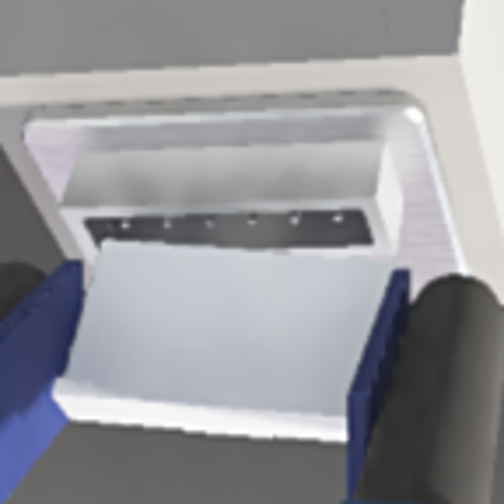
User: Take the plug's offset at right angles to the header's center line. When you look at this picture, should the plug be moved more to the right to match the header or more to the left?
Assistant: left
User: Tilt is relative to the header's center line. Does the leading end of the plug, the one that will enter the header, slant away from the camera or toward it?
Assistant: toward
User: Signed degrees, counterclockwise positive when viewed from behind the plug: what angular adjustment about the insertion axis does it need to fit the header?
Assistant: +7.0
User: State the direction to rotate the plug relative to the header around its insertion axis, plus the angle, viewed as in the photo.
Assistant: counterclockwise, 7.0°
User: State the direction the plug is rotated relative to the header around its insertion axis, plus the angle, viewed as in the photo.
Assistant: clockwise, 7.0°
